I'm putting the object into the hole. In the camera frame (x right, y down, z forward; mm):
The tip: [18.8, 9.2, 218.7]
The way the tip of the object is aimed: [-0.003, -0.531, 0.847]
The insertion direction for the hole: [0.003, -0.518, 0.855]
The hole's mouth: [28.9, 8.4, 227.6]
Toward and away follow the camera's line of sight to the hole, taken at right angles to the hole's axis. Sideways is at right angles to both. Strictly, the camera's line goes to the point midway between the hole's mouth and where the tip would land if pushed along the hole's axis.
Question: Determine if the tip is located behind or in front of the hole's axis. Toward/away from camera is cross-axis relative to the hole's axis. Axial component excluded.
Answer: in front

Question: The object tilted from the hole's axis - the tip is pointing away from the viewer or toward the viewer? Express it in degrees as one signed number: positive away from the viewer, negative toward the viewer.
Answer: -1

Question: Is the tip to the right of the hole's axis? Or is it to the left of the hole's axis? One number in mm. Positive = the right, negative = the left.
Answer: -9.2
